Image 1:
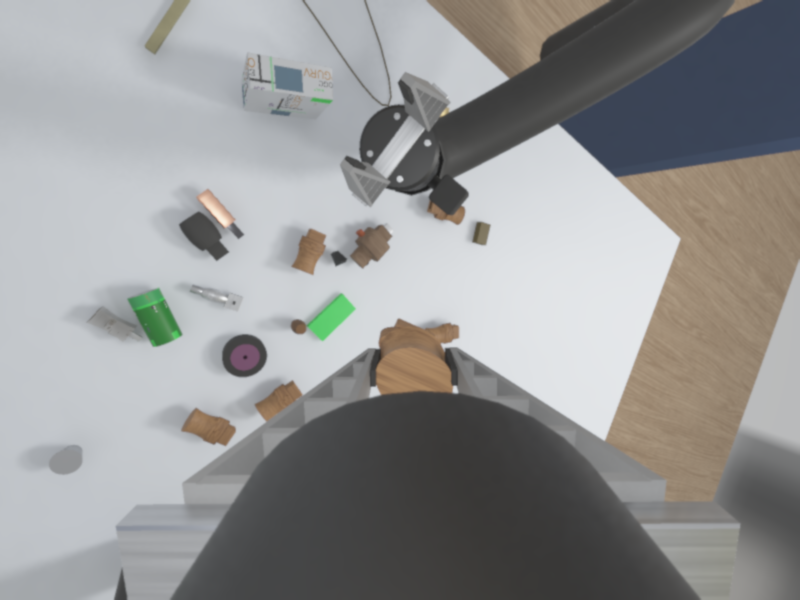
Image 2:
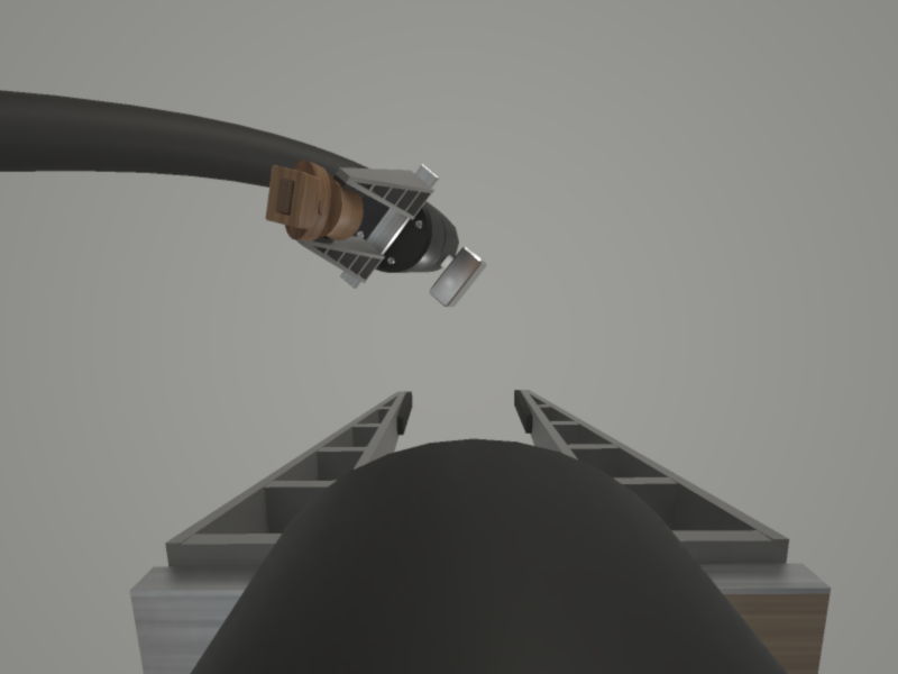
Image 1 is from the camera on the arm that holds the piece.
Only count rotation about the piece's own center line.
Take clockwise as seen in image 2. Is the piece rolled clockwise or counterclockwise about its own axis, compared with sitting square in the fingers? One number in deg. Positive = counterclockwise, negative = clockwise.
+26

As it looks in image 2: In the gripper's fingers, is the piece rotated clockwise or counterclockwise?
Counterclockwise

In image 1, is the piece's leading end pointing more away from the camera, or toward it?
Away
